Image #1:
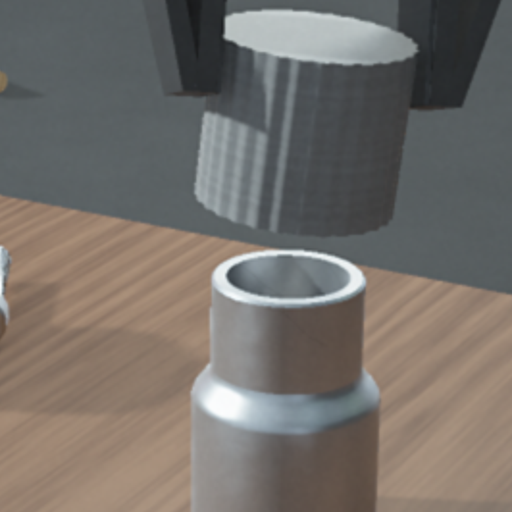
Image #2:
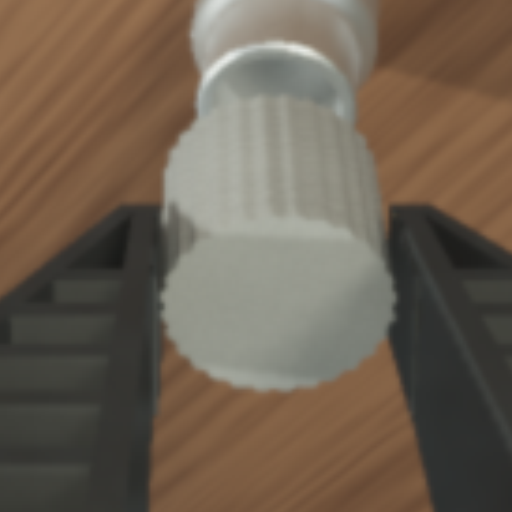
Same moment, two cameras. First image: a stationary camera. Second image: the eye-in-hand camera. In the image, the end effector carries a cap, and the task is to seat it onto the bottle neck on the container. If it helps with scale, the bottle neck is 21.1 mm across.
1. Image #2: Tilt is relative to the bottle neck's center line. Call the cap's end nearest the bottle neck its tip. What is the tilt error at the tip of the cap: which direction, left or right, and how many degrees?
Left, 6°
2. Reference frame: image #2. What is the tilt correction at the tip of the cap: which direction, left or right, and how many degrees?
Right, 6°
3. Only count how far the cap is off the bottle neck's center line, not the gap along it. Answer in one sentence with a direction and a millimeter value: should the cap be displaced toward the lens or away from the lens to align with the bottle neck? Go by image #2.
It should be displaced 2.5 mm toward the lens.
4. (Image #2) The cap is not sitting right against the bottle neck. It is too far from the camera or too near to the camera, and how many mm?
Too far from the camera, by 2.5 mm.
